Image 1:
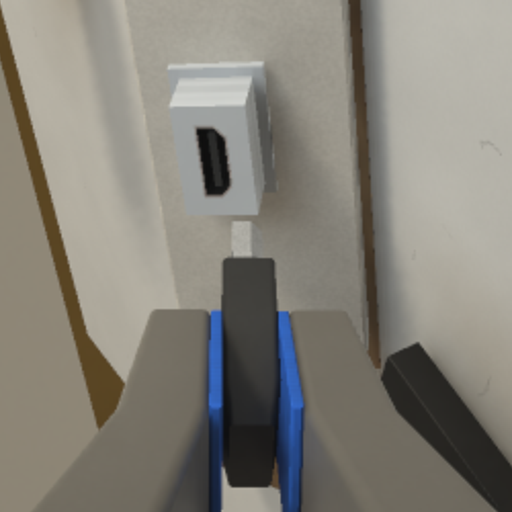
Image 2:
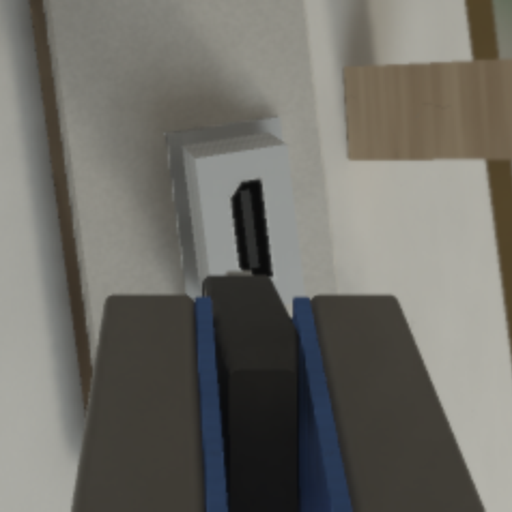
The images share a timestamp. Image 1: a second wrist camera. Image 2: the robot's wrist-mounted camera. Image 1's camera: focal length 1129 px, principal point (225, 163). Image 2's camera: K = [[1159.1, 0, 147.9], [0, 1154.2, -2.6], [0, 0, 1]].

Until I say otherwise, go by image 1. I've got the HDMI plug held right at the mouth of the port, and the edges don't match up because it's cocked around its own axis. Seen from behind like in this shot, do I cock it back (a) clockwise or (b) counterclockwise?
b
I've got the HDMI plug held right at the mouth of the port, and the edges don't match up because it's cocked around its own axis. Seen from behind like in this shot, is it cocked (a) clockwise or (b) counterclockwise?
a
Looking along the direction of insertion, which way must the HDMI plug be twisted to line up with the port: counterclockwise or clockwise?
counterclockwise
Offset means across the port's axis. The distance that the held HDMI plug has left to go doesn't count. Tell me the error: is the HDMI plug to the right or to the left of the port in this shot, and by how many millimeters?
To the right, 9 millimeters
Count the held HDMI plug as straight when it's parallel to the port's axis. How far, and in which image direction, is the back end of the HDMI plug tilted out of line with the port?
9.6° to the right
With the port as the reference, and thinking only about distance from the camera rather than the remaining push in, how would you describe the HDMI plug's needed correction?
Further from the camera
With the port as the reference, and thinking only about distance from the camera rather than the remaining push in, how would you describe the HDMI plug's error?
Closer to the camera than the target
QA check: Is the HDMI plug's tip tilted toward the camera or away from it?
The tip is tilted 3.3° toward the camera.
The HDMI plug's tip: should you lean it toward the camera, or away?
away
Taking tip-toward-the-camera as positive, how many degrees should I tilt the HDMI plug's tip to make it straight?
-3.3 degrees
